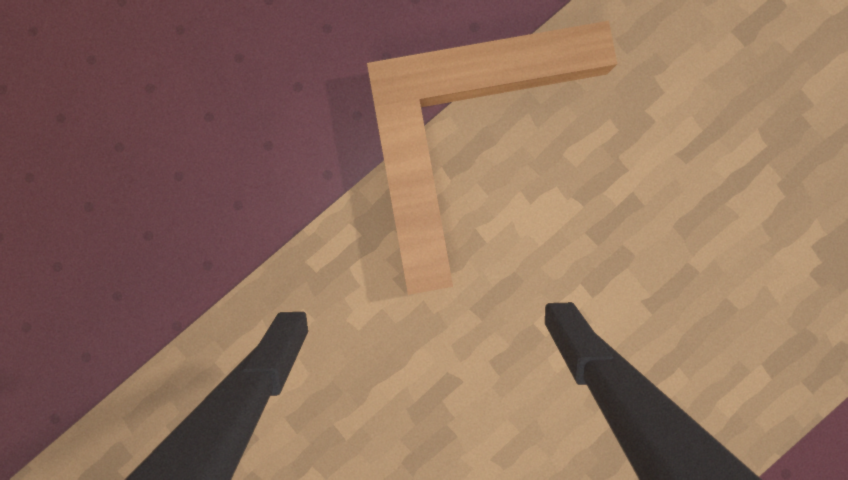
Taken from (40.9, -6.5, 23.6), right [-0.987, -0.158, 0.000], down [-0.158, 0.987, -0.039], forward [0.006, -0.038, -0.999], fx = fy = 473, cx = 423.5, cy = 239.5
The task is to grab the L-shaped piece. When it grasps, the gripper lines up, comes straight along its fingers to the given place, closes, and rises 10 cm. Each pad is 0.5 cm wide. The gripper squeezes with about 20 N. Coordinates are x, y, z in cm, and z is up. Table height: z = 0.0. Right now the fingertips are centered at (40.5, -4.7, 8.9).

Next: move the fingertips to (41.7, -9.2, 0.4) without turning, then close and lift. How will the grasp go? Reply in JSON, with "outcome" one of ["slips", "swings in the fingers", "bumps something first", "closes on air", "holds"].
{"outcome": "holds"}

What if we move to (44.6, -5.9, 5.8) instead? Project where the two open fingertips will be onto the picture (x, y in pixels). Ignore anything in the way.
(225, 261) and (420, 254)

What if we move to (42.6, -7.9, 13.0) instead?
(195, 190) and (519, 179)
